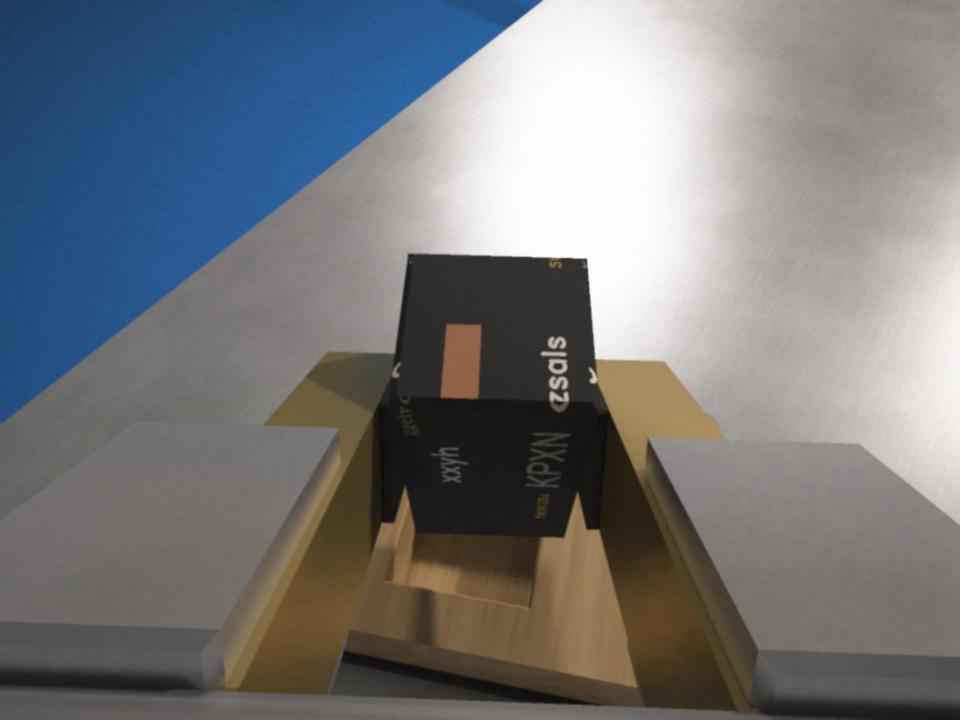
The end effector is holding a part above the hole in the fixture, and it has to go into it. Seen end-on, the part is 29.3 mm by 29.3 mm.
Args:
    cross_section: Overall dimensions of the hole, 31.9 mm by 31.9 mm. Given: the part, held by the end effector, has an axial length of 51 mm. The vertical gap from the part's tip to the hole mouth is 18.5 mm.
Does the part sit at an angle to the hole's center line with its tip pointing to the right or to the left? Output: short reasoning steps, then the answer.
Tip at (491, 470)
50 mm back along its center line: (495, 325)
If it were straight, that would be at (468, 306)
The difference has a component of 22.9 px to the right
At about 6.58 px/mm, that's 22.9 / 6.58 = 3.5 mm
Its back end leans asin(3.5 / 50) = 4° that way, so its tip points to the left
Final answer: Left

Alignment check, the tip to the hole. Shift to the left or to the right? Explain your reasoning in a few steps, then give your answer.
Tip at (491, 470), hole at (471, 524)
Gap along the axis ≈ 18.5 mm
Pushed straight in, it lands at (497, 510)
Its miss has a component of 28.2 px to the right
Scale that way ≈ 4.32 px/mm
Offset = 28.2 / 4.32 = 6.5 mm
Final answer: Left

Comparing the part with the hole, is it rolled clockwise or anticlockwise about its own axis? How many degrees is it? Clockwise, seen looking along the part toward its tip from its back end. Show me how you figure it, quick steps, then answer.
Across its tip, its midline runs from (428, 468) to (555, 472)
Matched to the hole, that would run from (430, 458) to (554, 482)
So it's rolled about 10° anticlockwise
Final answer: 10° anticlockwise

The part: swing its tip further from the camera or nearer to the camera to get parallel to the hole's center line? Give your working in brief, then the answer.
If it were straight, the part would be seen about 30° from end-on
It's seen about 25° from end-on
Its back end leans 30 - 25 = 5° nearer to the camera, so its tip points further from the camera
Final answer: Nearer

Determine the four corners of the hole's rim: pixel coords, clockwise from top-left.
(423, 455), (550, 474), (528, 606), (385, 579)

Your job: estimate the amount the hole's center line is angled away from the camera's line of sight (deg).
26

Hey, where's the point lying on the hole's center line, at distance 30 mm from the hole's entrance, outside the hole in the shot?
(456, 457)

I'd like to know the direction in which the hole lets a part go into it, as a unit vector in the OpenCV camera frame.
[0.09, 0.63, 0.77]
